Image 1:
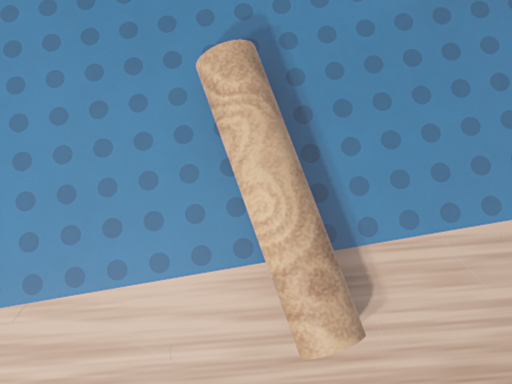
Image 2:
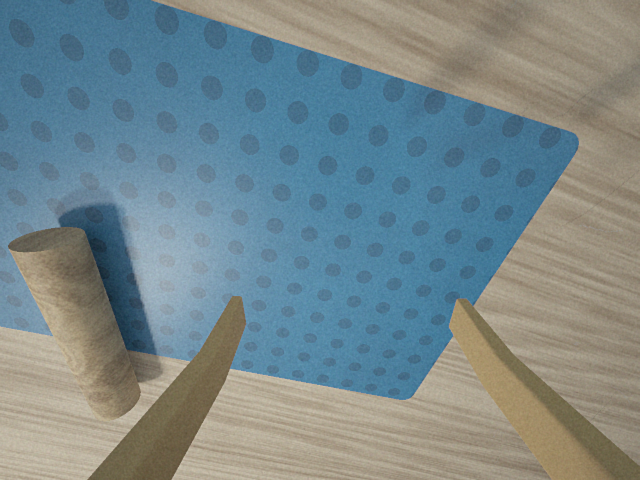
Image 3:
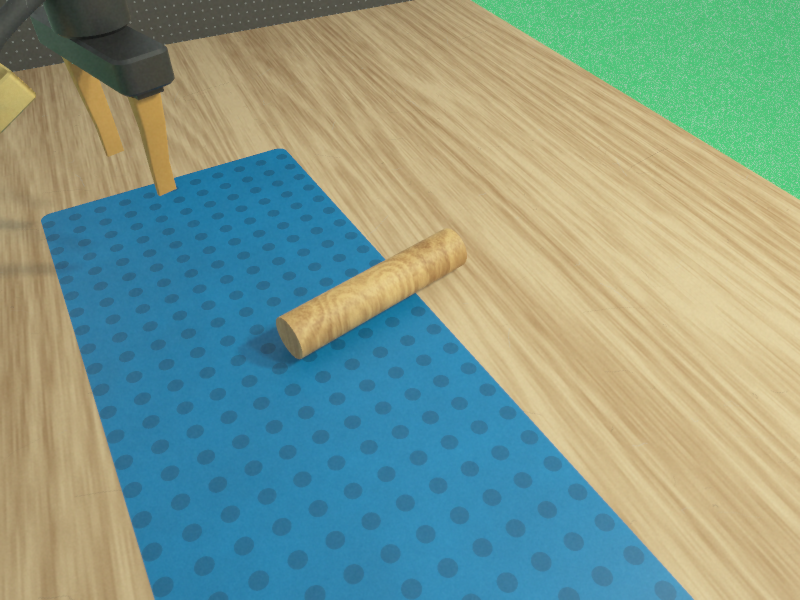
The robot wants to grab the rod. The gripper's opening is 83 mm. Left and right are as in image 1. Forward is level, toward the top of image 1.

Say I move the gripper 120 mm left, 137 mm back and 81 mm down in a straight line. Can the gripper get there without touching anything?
No
